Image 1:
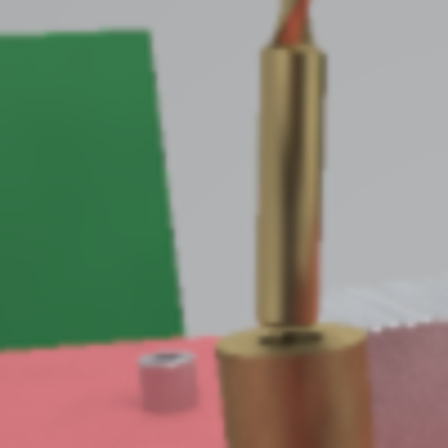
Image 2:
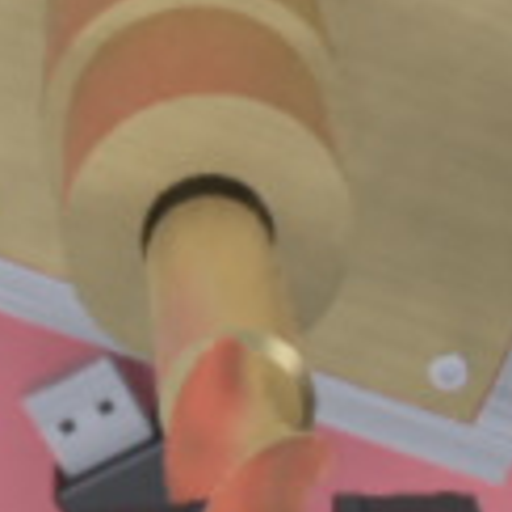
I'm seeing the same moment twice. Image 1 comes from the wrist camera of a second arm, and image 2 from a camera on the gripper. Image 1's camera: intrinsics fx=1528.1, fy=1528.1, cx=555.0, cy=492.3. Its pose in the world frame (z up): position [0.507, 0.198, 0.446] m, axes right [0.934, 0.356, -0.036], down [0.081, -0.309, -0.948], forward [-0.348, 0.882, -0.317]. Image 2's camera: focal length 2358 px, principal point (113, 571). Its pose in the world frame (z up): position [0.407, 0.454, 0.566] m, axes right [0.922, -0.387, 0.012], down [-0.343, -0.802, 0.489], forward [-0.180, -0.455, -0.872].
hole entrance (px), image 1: (291, 338)
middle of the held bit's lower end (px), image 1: (286, 326)
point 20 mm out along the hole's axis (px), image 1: (278, 202)
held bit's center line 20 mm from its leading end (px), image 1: (290, 188)
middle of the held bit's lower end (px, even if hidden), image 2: (209, 255)
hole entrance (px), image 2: (207, 237)
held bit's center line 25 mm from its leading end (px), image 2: (226, 344)
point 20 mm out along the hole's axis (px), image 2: (221, 345)
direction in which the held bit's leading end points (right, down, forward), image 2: [-0.01, -0.35, 0.94]
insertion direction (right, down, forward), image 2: [-0.01, -0.49, 0.87]
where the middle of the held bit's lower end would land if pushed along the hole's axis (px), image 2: (207, 246)
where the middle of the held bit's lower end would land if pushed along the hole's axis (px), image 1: (287, 339)

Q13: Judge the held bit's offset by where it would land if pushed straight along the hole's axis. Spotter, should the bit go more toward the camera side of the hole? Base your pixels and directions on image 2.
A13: Yes

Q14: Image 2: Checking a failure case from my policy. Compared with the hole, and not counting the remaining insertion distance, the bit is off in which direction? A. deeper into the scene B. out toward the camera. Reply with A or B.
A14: A

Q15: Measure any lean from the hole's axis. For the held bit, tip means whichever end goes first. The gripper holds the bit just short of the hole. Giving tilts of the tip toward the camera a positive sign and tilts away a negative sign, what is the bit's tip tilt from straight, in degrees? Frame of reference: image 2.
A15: -8°
